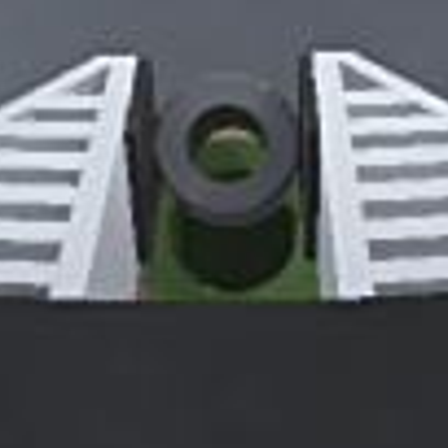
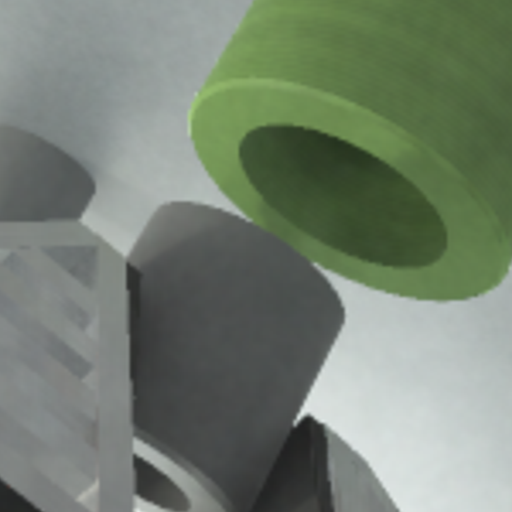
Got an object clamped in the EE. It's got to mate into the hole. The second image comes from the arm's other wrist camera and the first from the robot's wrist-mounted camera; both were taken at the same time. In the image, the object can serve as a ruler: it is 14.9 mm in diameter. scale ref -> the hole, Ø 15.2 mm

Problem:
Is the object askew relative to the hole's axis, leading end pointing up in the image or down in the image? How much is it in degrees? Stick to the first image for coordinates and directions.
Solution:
0 degrees
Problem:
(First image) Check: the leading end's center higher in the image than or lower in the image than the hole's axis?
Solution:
higher
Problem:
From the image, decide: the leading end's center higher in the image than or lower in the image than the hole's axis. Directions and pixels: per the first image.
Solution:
higher
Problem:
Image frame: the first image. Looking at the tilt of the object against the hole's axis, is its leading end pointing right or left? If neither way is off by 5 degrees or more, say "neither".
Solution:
neither
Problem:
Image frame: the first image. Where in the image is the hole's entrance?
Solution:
(232, 230)
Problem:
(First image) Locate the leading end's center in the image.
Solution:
(231, 163)
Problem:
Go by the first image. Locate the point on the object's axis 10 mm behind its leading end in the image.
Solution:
(228, 151)
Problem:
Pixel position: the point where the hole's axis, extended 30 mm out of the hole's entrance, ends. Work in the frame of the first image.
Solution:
(218, 209)
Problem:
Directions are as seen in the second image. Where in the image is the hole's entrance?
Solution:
(340, 198)
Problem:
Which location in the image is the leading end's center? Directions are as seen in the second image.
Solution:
(246, 270)
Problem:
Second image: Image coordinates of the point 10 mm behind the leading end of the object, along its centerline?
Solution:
(176, 397)
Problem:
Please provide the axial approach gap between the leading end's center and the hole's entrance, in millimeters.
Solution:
4.9 mm
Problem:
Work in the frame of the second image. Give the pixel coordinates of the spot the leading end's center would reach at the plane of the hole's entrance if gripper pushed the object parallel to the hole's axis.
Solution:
(277, 212)
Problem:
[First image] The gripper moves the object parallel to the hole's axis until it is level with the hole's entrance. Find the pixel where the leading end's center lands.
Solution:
(233, 168)
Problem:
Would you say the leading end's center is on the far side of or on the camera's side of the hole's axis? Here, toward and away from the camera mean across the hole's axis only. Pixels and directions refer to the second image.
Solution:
far side
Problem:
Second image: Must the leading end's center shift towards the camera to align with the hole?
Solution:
yes
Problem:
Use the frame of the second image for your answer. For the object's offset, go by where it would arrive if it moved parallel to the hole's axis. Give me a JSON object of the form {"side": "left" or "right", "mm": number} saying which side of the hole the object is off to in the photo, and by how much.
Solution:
{"side": "left", "mm": 3.3}
